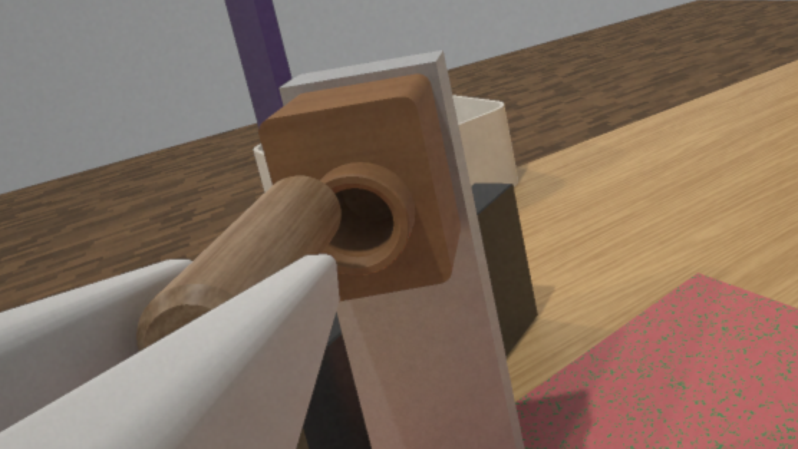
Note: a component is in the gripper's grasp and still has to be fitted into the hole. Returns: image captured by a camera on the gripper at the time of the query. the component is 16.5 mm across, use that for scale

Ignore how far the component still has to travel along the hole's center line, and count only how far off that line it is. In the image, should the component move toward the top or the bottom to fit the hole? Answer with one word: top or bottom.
bottom
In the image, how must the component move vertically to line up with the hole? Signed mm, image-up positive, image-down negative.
-6.4 mm
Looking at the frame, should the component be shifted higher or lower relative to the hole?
Lower
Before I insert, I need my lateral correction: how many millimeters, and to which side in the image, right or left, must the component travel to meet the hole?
8.9 mm, right
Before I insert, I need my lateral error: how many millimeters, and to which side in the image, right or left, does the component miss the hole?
8.9 mm, left
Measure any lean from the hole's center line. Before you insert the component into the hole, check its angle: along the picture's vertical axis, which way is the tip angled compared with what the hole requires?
Down
